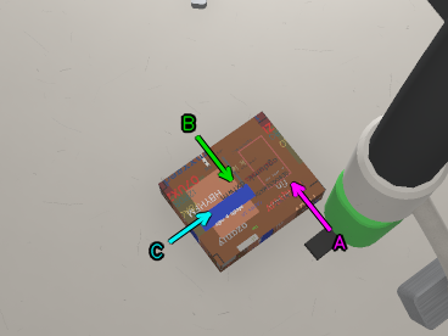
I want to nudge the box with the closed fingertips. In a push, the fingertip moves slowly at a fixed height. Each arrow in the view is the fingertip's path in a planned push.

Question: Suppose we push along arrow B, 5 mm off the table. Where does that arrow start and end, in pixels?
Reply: From (197, 137) to (230, 179)

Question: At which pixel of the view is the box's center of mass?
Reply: (241, 191)

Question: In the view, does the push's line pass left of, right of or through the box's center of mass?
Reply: Through it

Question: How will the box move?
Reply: It slides along with almost no turn.
